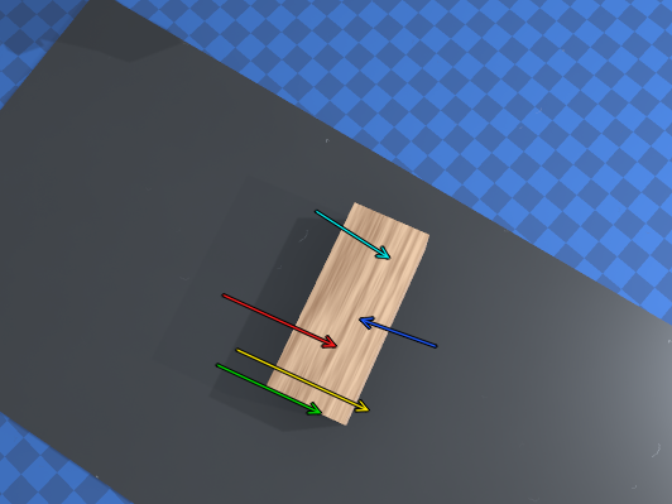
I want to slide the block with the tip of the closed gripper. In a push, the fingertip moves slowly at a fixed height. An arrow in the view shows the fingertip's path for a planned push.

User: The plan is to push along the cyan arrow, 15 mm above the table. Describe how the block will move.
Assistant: It slides, and turns clockwise by about 30° (seen from above).
